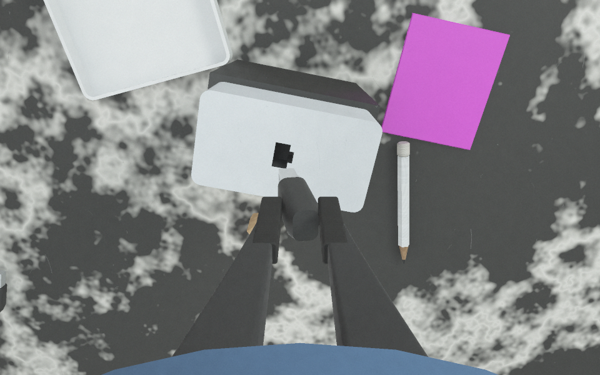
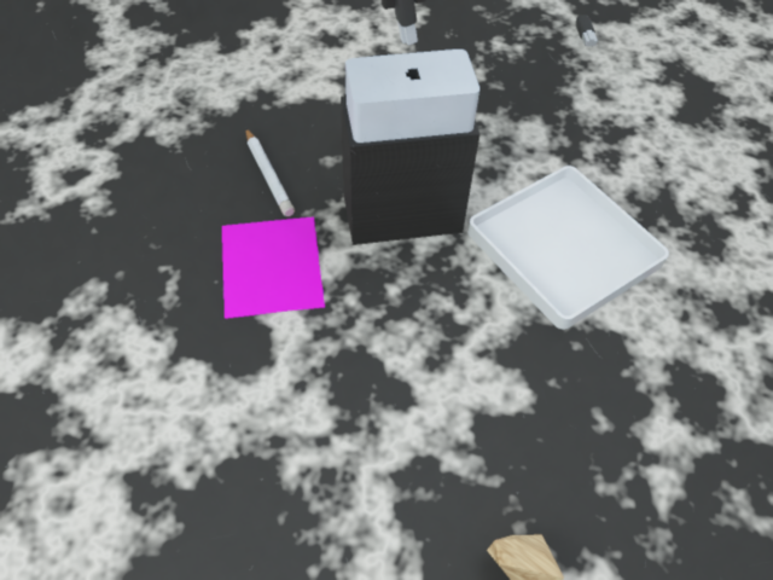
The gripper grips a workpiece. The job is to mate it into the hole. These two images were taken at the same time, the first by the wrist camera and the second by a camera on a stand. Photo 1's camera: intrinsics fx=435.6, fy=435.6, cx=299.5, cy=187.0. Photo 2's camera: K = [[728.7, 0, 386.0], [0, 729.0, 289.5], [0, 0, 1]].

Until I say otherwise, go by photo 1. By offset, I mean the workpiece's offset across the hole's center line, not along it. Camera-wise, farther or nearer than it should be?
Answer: Farther
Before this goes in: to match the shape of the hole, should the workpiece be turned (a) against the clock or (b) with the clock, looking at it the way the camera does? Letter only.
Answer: b
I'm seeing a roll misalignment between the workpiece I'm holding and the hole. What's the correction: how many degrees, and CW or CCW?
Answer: 11° CW
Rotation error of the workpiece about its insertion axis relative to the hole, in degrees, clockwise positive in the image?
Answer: -11
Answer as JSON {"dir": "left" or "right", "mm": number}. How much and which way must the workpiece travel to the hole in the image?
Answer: {"dir": "left", "mm": 4}
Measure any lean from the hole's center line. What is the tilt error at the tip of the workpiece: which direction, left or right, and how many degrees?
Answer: Left, 11°
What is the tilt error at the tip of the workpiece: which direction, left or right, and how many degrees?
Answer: Left, 11°
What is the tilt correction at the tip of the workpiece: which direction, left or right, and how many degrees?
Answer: Right, 11°
